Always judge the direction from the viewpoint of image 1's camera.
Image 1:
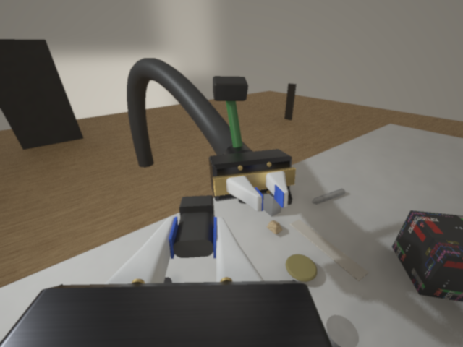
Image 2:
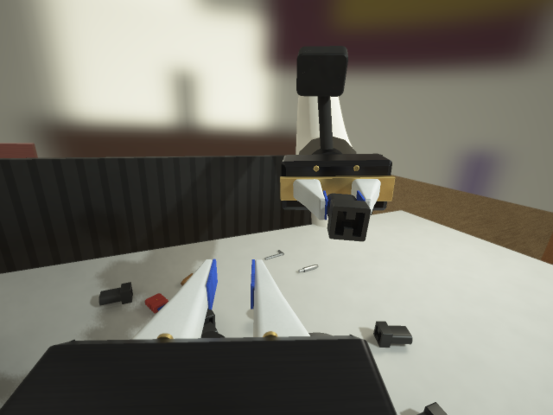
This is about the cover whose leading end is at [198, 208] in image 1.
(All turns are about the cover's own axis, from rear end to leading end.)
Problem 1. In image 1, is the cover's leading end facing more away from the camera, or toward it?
away

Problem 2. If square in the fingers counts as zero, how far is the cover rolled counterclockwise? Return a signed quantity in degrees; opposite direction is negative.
4

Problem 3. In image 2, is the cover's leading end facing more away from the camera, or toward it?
toward
